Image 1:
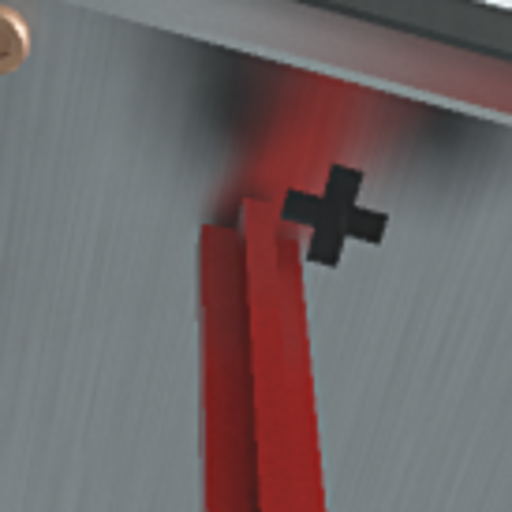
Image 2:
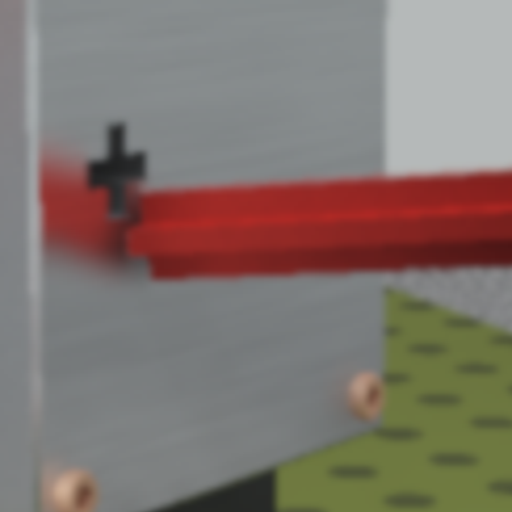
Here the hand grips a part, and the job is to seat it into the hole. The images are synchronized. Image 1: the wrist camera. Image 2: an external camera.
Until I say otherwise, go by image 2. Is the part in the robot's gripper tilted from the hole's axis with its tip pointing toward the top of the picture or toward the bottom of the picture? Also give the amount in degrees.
down, 8.6 deg
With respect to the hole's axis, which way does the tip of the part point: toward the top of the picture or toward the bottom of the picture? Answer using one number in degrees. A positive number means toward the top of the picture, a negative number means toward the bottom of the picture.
-8.6
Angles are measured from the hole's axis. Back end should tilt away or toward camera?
toward
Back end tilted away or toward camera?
away
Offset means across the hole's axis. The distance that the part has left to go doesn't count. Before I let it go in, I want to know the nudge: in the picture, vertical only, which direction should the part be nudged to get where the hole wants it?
Up
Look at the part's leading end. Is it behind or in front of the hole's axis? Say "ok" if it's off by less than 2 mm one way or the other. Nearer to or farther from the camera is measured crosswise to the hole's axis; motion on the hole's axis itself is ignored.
behind
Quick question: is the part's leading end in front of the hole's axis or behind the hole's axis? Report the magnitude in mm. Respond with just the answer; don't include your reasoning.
behind, 6.1 mm
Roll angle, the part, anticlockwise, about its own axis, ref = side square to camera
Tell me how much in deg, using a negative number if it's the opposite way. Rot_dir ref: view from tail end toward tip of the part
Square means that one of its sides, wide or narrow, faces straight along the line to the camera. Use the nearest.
8.5
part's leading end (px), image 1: (247, 242)
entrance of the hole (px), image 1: (334, 216)
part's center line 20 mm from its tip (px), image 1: (254, 358)
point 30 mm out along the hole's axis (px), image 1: (322, 356)
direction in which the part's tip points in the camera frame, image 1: [-0.06, -0.71, 0.71]
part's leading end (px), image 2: (149, 235)
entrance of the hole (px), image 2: (117, 170)
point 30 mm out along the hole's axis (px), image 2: (348, 197)
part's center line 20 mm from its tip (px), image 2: (308, 227)
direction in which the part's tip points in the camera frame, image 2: [-0.84, 0.04, 0.54]
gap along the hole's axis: 0.8 mm
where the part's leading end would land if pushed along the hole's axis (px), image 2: (143, 234)
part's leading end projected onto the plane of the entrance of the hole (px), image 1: (248, 239)
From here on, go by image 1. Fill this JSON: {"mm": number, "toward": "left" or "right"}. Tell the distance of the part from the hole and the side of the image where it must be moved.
{"mm": 8.1, "toward": "right"}
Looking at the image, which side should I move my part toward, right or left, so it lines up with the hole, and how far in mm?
Right, 8.1 mm
